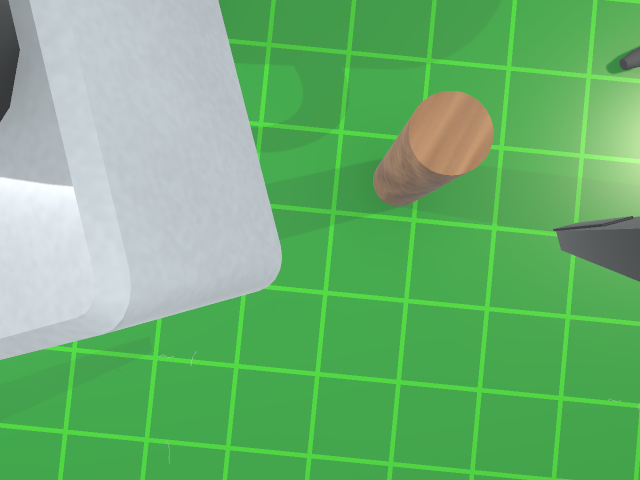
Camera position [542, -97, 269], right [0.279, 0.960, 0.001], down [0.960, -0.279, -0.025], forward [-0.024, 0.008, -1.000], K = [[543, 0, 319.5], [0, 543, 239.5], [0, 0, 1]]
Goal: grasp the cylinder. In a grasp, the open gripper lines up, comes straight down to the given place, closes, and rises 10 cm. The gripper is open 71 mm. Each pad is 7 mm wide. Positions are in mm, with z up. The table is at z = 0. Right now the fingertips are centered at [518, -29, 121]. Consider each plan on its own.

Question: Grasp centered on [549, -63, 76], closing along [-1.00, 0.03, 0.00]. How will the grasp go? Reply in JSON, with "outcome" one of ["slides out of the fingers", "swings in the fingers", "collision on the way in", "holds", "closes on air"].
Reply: {"outcome": "collision on the way in"}

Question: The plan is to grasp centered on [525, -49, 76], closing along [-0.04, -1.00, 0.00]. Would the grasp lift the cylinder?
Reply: Yes

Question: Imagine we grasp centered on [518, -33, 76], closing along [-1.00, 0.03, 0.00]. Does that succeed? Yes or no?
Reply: No

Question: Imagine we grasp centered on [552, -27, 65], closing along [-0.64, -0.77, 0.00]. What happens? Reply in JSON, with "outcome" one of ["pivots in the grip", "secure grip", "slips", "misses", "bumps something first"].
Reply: {"outcome": "bumps something first"}

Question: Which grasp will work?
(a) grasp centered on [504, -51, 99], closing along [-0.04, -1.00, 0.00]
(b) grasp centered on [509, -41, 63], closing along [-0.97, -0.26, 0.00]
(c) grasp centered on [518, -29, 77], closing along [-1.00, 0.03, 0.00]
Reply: (b)

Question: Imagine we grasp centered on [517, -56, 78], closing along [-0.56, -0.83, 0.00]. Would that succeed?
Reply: Yes

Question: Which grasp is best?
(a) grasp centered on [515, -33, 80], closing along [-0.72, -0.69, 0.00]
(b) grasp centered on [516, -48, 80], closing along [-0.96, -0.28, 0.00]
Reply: (b)
